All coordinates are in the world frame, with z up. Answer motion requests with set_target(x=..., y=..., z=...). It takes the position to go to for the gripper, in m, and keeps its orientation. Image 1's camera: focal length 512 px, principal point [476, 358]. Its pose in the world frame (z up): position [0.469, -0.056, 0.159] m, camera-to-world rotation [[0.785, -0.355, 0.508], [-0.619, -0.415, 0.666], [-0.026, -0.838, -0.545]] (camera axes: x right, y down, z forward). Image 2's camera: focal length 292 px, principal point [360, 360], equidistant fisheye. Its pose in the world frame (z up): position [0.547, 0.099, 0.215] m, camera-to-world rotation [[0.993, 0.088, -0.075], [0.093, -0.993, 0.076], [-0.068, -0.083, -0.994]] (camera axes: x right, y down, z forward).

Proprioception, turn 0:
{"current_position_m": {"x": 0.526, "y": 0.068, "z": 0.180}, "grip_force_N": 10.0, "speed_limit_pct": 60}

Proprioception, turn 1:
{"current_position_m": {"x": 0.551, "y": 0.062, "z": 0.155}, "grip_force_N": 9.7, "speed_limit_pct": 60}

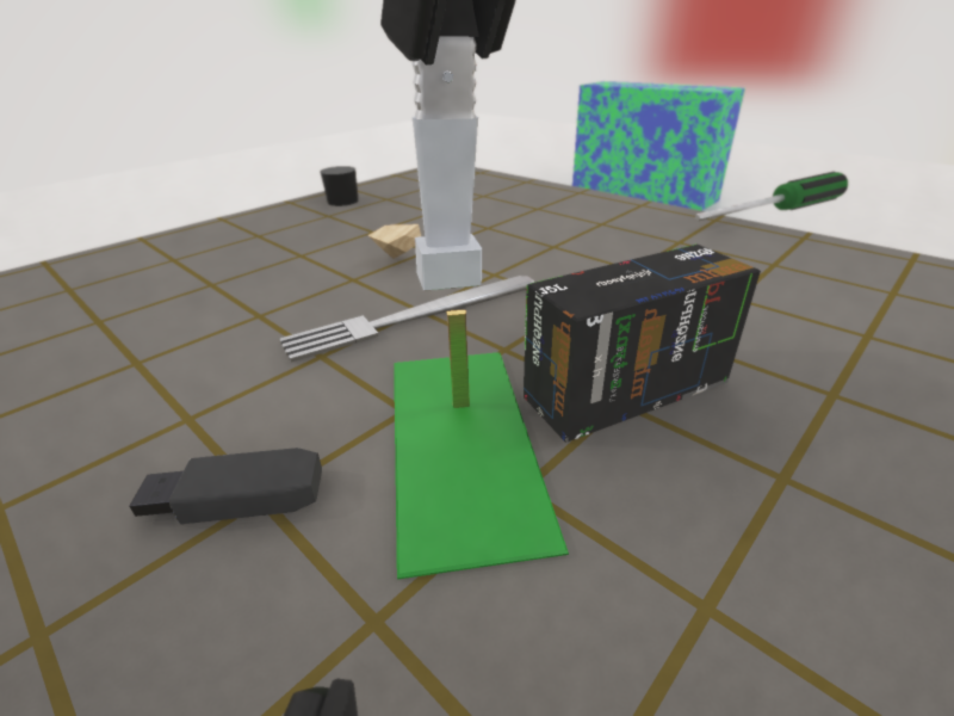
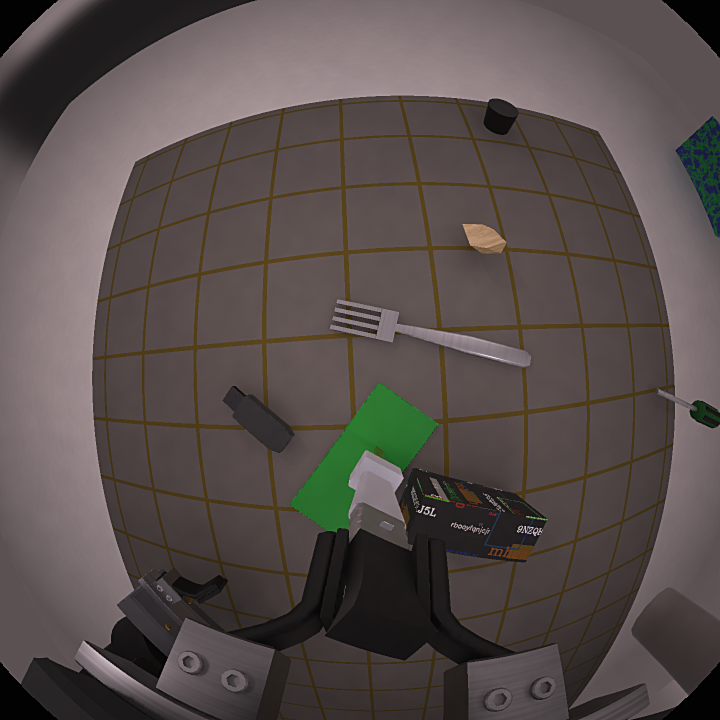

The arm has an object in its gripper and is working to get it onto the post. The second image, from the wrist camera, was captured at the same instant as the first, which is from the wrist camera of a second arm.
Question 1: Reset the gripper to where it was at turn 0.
set_target(x=0.526, y=0.068, z=0.180)

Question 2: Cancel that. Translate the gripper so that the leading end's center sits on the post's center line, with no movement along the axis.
set_target(x=0.552, y=0.061, z=0.155)
